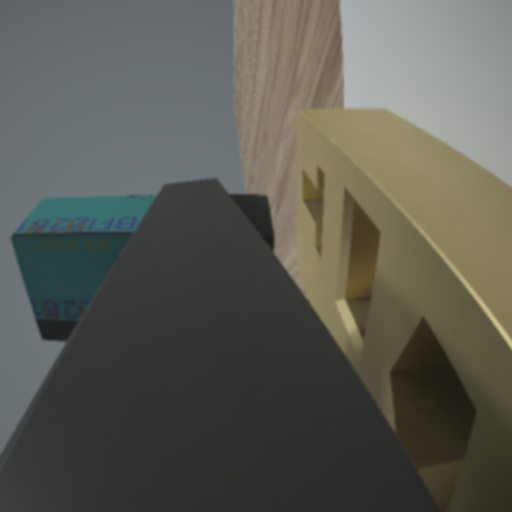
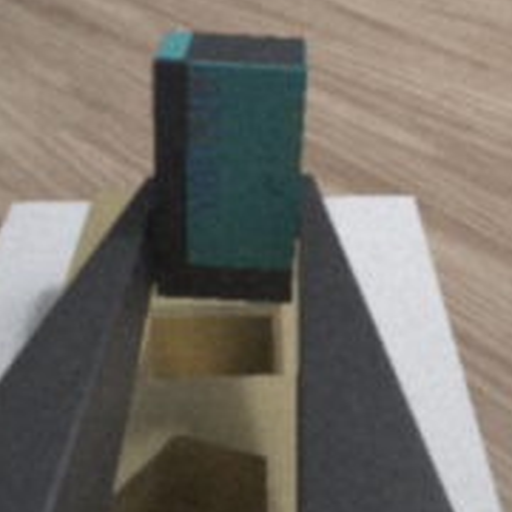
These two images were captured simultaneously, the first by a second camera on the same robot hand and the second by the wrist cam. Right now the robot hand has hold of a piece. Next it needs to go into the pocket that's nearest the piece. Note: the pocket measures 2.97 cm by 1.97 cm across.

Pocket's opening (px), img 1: [354, 273]
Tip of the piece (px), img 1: [267, 272]
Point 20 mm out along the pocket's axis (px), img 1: [271, 280]
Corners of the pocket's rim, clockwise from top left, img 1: [346, 197], [376, 236], [358, 349], [337, 299]
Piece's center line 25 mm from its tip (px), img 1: [151, 270]
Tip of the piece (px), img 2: [226, 277]
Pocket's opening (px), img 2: [208, 338]
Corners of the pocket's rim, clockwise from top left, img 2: [149, 311], [273, 308], [274, 368], [138, 371]
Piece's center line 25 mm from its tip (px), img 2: [229, 172]
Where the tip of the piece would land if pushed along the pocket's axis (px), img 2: [230, 352]
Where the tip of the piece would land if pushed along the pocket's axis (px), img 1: [362, 264]
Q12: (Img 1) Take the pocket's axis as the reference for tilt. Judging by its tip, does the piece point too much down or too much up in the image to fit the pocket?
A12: down
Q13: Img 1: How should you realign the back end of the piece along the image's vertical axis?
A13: Tilt it down
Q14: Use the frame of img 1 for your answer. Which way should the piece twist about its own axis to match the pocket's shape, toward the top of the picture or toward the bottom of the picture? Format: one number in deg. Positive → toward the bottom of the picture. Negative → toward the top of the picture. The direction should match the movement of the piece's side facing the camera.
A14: -2
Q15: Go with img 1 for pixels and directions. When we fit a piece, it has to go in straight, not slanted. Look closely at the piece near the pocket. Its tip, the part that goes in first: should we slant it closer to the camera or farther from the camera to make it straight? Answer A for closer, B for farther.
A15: B
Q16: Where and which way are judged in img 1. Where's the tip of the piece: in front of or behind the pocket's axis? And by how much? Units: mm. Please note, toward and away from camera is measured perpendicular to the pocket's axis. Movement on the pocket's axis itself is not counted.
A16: 7 mm in front
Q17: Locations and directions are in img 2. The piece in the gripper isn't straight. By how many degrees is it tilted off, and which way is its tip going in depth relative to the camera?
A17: 4°, tip toward the camera
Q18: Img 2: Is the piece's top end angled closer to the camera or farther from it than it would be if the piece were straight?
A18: It's angled farther from the camera.
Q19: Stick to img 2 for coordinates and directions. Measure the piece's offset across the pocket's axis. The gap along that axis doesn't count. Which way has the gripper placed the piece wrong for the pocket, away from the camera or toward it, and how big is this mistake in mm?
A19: Toward the camera, 5 mm.
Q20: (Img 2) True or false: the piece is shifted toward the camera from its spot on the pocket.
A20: True
